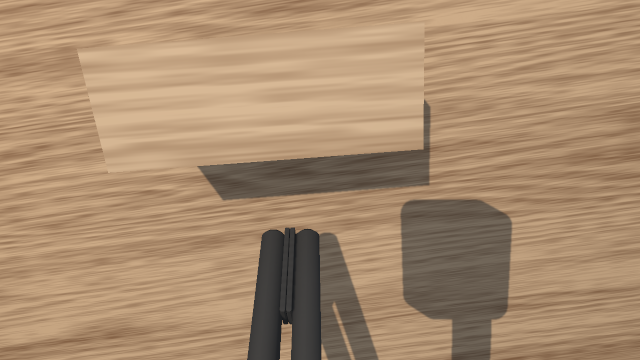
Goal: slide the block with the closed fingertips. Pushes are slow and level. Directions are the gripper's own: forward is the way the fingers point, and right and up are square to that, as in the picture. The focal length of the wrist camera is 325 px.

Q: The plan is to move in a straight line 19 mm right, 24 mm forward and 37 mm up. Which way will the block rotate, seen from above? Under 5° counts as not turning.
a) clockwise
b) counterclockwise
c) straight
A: b

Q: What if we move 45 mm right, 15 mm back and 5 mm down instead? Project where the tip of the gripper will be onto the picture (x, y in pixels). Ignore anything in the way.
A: (424, 280)
